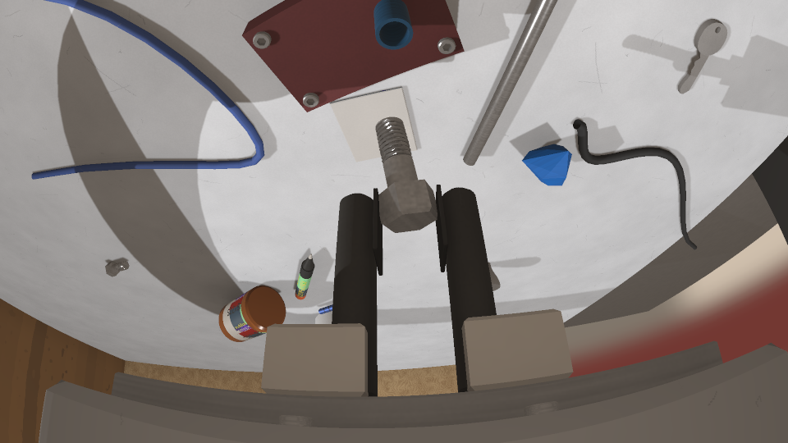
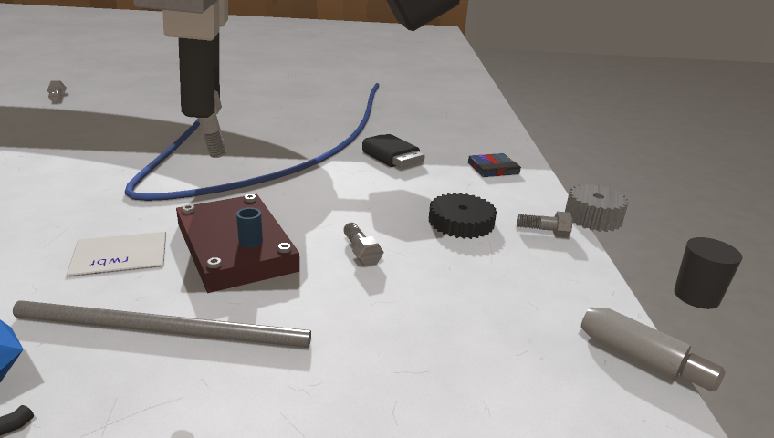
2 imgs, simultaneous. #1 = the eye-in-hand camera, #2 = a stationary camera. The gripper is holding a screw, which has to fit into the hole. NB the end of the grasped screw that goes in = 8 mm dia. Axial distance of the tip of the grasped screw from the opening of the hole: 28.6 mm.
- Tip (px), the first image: (389, 125)
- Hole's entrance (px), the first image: (394, 34)
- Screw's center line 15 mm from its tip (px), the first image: (400, 172)
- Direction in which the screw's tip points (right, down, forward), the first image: [-0.19, -0.91, 0.37]
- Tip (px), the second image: (218, 154)
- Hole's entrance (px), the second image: (248, 213)
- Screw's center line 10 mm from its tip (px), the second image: (212, 134)
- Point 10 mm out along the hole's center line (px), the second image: (247, 194)
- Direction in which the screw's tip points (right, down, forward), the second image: [0.09, 0.81, 0.58]
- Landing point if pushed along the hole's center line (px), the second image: (223, 209)
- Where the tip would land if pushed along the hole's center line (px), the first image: (383, 66)
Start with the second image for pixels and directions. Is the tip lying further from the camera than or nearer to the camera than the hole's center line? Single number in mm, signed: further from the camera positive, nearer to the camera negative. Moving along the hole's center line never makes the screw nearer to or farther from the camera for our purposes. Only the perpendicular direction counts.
+6
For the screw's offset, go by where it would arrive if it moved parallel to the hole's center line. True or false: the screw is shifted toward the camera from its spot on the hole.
False
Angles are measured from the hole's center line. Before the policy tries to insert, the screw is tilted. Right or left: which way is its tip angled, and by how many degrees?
Right, 10 degrees
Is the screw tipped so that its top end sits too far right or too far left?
left
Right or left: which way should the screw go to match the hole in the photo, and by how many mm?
Right, 11 mm
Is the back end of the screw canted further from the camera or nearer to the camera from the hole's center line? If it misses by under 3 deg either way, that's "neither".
Nearer
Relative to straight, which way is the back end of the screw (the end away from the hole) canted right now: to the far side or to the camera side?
Camera side
